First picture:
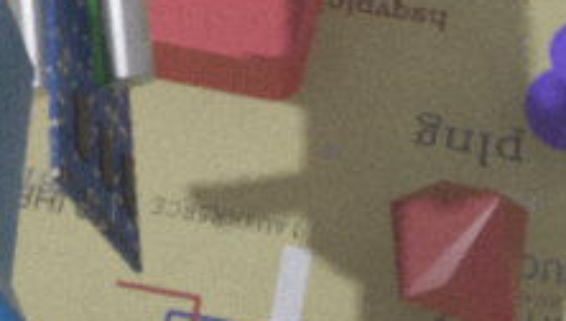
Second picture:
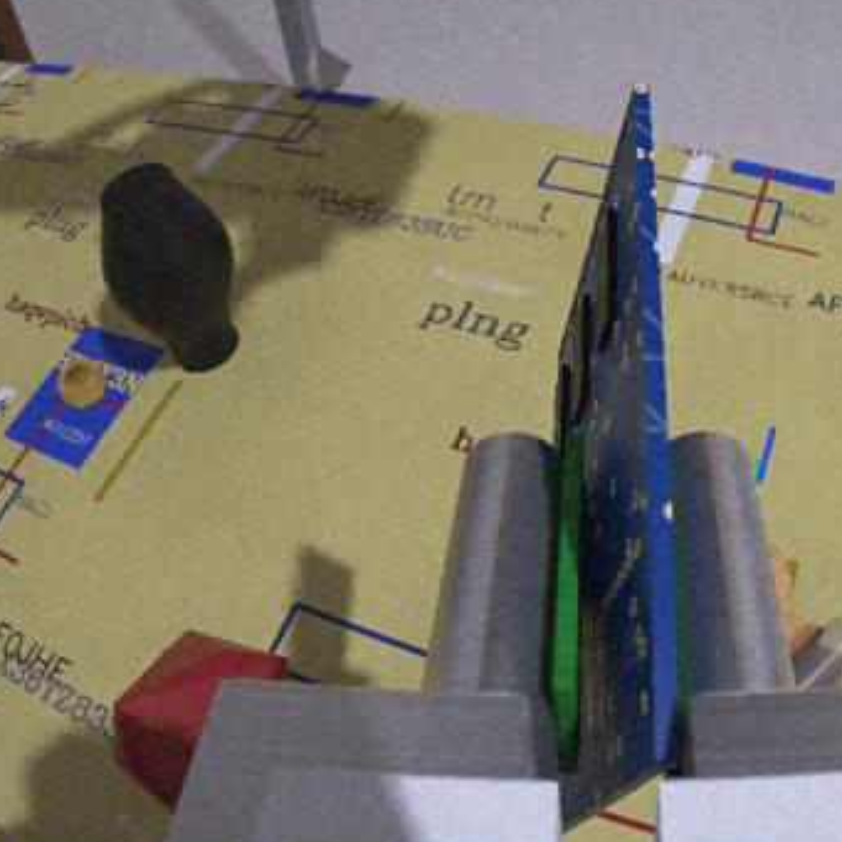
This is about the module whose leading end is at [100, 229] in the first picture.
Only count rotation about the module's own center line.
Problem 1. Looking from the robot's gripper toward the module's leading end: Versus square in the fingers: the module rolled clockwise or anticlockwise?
Clockwise
